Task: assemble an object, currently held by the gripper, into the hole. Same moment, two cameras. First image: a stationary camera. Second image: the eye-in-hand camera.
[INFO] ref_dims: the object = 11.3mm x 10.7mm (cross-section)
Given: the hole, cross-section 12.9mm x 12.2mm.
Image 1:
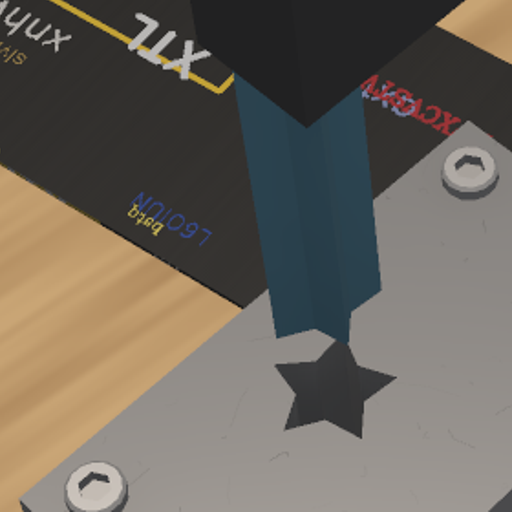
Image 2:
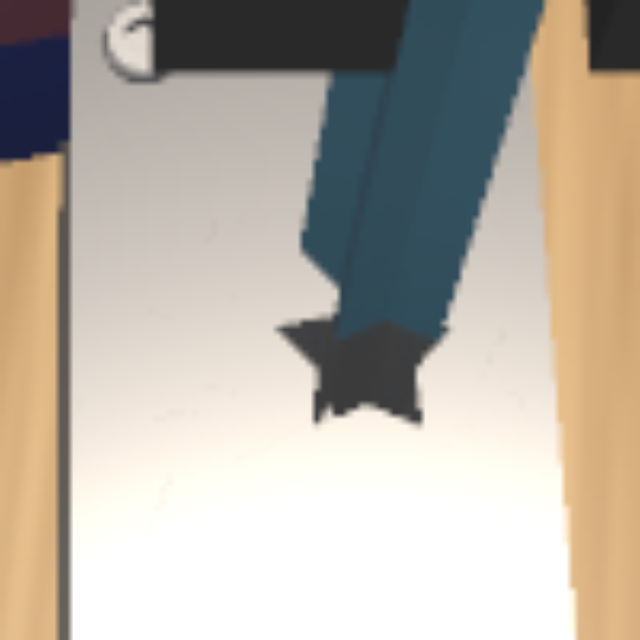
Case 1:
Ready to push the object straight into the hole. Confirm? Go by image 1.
Yes. It's lined up and straight, so slide it straight in.
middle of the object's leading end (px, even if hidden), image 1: [321, 304]
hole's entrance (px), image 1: [331, 388]
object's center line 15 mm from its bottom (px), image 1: [309, 215]
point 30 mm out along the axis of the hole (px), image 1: [309, 217]
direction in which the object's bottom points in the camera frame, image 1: [0.02, 0.62, 0.78]
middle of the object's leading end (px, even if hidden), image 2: [382, 278]
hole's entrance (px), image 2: [365, 354]
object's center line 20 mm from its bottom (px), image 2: [412, 162]
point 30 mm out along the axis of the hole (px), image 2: [405, 198]
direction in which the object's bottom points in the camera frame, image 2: [0.00, 0.48, 0.88]
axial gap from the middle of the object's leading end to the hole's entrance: 15.6 mm
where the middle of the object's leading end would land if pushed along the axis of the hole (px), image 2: [363, 354]
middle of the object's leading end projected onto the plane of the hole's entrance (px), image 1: [332, 389]
